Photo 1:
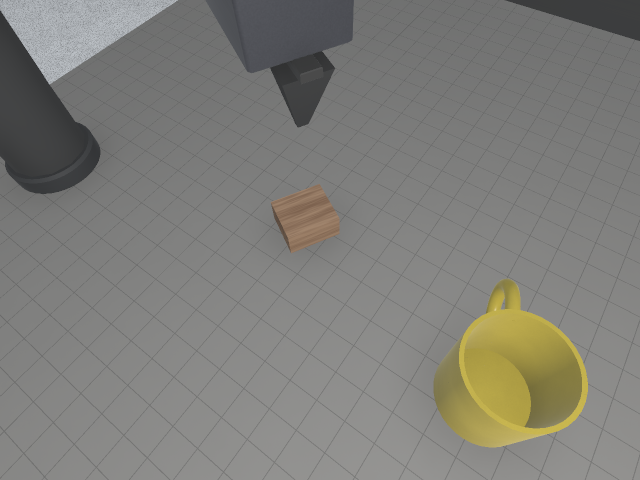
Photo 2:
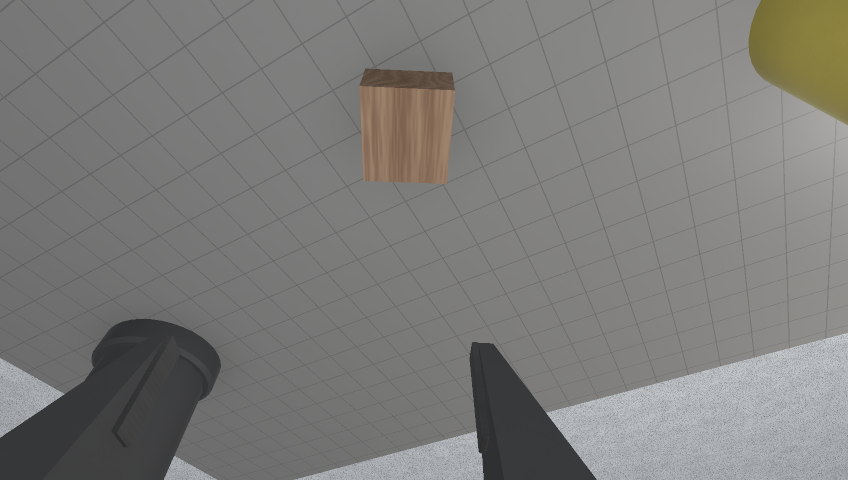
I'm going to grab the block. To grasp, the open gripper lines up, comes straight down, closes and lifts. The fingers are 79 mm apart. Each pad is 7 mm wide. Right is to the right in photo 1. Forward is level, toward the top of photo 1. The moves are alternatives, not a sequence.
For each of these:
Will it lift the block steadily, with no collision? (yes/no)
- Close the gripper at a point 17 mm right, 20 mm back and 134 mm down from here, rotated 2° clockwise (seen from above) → yes
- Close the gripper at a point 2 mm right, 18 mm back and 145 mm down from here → yes
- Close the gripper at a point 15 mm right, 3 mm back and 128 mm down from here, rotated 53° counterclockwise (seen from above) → no
